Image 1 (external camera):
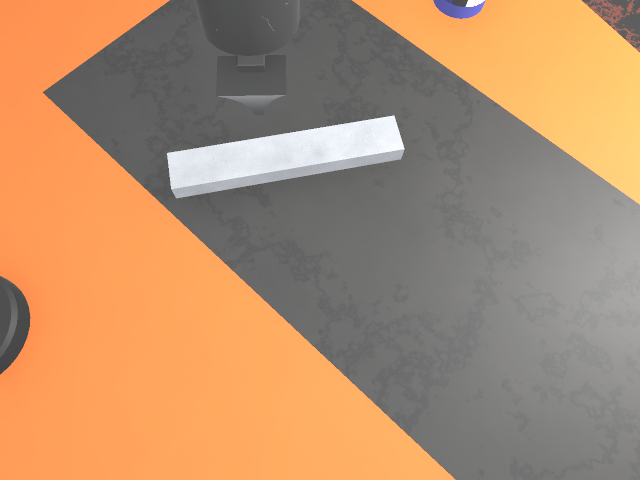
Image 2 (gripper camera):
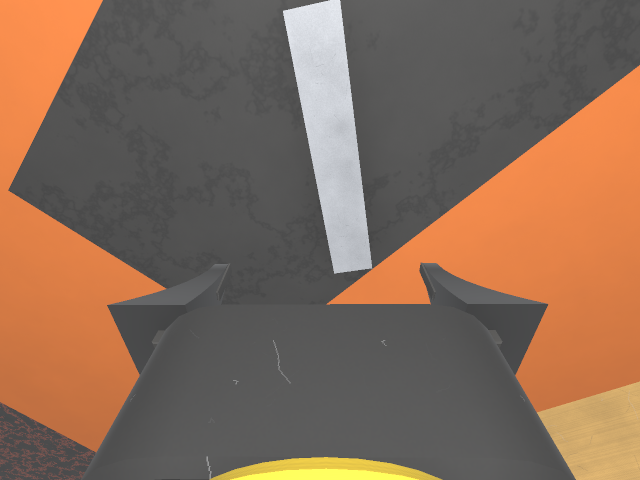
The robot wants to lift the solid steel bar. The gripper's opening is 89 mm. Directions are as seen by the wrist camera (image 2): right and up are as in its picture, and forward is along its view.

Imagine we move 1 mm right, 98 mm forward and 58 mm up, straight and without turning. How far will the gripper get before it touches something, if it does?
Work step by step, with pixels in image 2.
Path of the gripper's tip: [325, 267] to [324, 181]
Height above the table: 130 mm to 16 mm
Nothing is in the way.
Answer: All the way

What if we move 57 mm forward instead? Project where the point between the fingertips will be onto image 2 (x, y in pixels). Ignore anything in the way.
[323, 259]

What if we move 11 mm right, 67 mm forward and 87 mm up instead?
[340, 131]

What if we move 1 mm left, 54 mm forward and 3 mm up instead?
[322, 255]

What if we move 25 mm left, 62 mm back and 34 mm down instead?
[240, 407]
